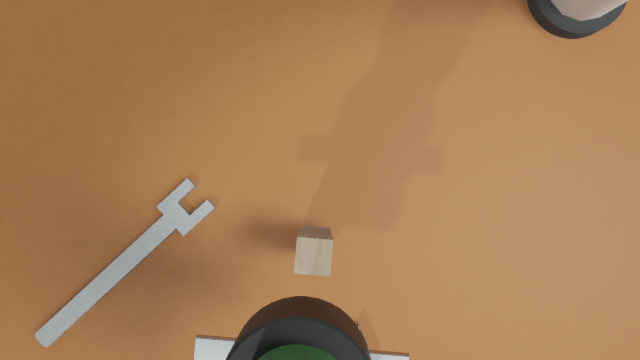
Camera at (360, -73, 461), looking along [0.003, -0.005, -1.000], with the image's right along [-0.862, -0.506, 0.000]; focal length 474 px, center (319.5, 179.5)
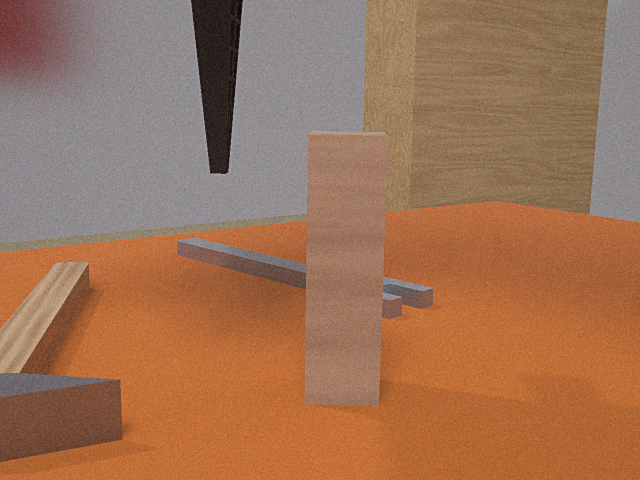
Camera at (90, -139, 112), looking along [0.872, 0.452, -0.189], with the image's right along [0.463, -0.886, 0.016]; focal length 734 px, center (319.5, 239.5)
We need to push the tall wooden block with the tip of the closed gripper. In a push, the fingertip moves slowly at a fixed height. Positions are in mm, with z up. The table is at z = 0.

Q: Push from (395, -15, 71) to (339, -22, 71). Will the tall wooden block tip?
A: Yes
